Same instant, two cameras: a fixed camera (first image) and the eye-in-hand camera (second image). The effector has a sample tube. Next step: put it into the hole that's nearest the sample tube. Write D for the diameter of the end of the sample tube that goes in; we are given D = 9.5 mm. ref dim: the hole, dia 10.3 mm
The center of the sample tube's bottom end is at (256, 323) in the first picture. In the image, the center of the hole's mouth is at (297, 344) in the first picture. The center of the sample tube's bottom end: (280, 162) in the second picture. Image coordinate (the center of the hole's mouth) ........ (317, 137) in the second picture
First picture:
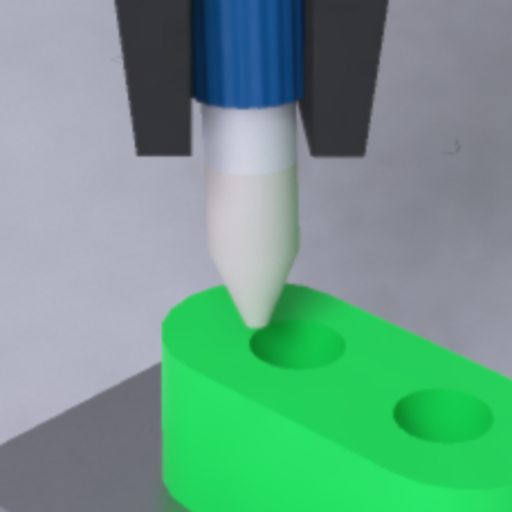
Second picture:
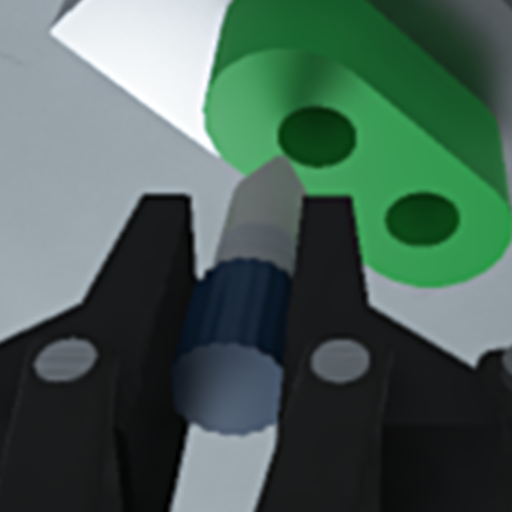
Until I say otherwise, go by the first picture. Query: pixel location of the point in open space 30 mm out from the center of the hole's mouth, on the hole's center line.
(305, 86)
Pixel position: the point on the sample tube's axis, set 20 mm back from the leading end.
(250, 142)
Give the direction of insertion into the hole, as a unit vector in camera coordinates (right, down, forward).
[-0.06, 0.85, 0.53]
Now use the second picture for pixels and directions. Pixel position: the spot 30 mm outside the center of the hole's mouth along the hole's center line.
(301, 326)
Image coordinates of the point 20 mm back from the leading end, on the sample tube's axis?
(256, 268)
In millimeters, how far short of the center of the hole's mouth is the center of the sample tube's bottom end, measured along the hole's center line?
3.4 mm
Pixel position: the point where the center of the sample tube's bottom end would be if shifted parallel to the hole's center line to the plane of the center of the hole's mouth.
(282, 145)
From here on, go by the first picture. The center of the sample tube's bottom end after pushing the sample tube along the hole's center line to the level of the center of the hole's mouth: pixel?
(256, 350)
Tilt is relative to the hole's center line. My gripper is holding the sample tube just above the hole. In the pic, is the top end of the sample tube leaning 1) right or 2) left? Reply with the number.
2
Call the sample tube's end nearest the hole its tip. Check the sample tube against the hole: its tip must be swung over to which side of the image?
Left
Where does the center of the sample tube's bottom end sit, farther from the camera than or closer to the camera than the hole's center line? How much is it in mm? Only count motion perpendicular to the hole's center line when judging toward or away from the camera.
1.6 mm closer
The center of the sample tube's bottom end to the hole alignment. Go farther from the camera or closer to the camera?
farther
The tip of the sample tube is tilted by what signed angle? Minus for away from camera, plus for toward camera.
+7°
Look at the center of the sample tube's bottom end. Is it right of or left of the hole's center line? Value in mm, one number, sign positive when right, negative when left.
-4.4
